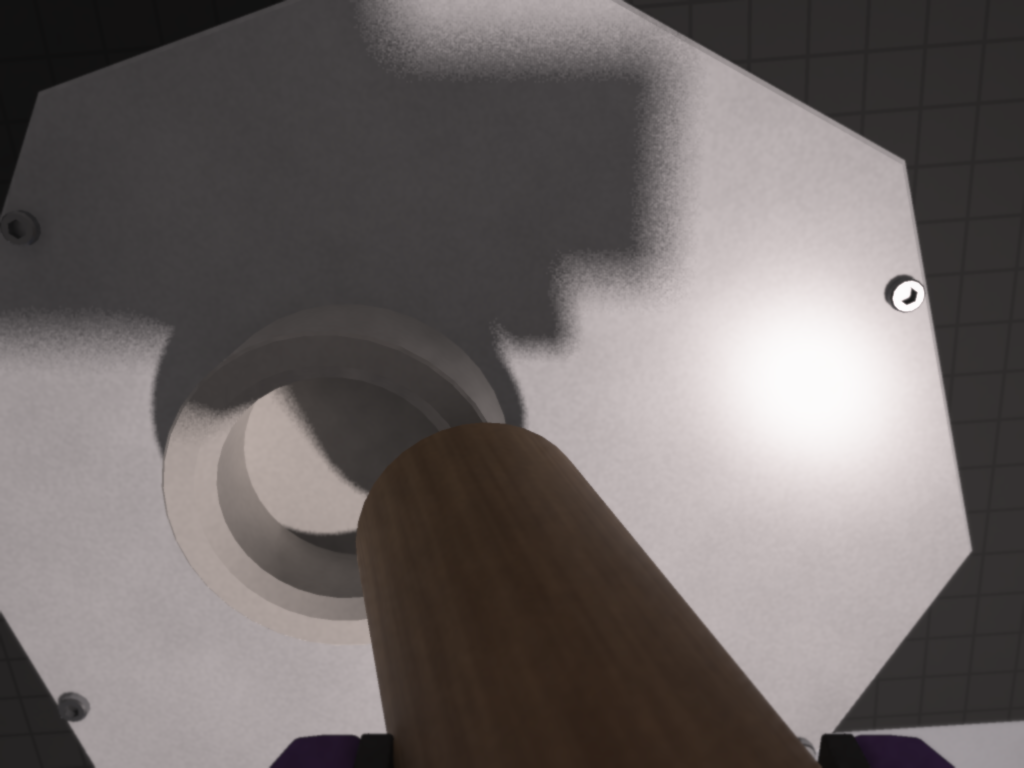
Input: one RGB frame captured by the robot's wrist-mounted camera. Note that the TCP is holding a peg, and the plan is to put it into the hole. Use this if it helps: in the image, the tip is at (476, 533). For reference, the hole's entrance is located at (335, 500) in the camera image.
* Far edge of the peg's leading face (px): (448, 636)
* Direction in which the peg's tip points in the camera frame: [-0.26, -0.31, 0.92]
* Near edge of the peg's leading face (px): (506, 424)
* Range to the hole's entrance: 10.1 cm
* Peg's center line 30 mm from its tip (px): (560, 716)
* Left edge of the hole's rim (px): (212, 469)
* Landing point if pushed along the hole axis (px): (478, 506)
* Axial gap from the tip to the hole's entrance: 6.8 mm

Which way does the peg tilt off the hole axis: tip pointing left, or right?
Left

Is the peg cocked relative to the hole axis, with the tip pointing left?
Yes
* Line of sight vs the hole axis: 29°
